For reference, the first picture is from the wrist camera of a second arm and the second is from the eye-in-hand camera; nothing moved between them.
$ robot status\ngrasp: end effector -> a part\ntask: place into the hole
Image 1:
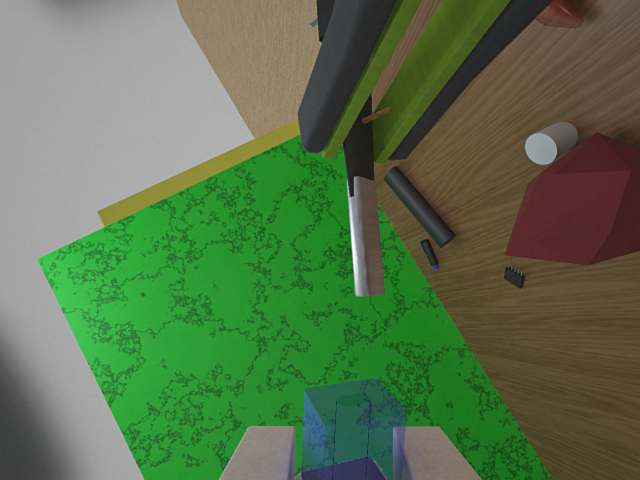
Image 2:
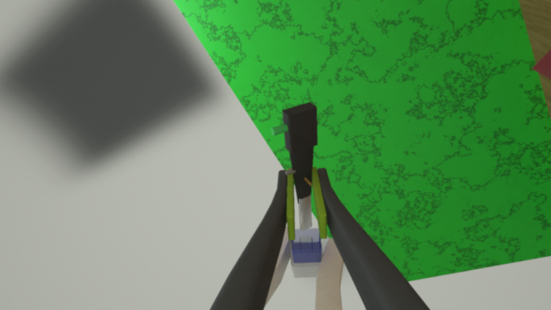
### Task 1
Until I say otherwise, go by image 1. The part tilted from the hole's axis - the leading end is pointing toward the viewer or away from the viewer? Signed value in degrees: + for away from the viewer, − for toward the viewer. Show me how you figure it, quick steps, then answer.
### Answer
If it were straight, the part would be seen about 75° from end-on
It's seen about 89° from end-on
Its tail end leans 89 - 75 = 14° away from the viewer, so its leading end points toward the viewer
Answer: -14
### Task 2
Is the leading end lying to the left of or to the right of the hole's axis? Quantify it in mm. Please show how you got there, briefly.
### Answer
Leading end at (370, 295), hole at (353, 399)
Gap along the axis ≈ 18.6 mm
Pushed straight in, it lands at (363, 411)
Its miss has a component of 10.2 px to the right
Scale that way ≈ 6.28 px/mm
Offset = 10.2 / 6.28 = 1.6 mm
Answer: 1.6 mm right
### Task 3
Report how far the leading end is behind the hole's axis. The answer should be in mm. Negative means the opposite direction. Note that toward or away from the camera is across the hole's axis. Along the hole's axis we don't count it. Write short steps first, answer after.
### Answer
Image 1: leading end at (370, 295), hole at (353, 399)
Image 2: leading end at (305, 226), hole at (306, 238)
Let g be the gap along the axis, d the offset away from image 1's camera, and s the offset to the right in image 1
s ≈ 1.6 mm
In image 1 it looks 14.5 mm out along the axis: 0.86 g + 0.51 d - 0.01 s = 14.5
In image 2 it looks 5.0 mm out along the axis: 0.43 g + 0.81 d - 0.4 s = 5.0
Solving: g = 18.6 mm, d = -2.9 mm
Answer: -2.9
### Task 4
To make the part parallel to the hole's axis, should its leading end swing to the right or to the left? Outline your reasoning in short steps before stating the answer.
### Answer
Leading end at (370, 295)
20 mm back along its center line: (360, 168)
If it were straight, that would be at (378, 160)
The difference has a component of 18.3 px to the left
At about 6.64 px/mm, that's 18.3 / 6.64 = 2.8 mm
Its tail end leans asin(2.8 / 20) = 8° that way, so its leading end points to the right
Answer: Left
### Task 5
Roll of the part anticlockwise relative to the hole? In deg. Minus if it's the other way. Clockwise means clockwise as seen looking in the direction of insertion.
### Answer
+27
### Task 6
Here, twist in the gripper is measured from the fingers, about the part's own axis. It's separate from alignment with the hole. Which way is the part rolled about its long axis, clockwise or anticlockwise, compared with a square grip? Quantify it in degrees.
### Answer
27° anticlockwise
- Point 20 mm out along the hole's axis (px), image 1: (360, 281)
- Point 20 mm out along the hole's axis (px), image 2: (305, 218)
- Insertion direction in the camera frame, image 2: [0.09, 0.64, 0.77]
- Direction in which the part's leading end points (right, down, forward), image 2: [0.09, 0.83, 0.56]
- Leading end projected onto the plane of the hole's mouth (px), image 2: (306, 245)
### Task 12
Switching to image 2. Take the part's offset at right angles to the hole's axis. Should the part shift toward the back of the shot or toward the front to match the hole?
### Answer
Toward the back
